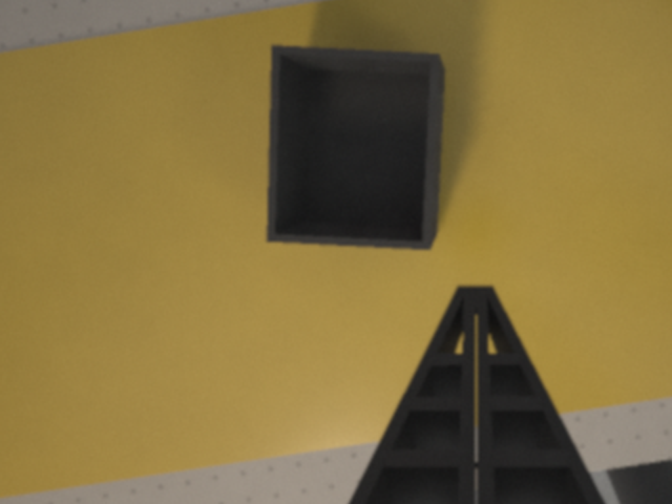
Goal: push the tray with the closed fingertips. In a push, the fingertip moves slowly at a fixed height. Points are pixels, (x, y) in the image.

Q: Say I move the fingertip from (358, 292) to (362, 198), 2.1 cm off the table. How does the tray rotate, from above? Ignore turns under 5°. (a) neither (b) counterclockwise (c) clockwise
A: a
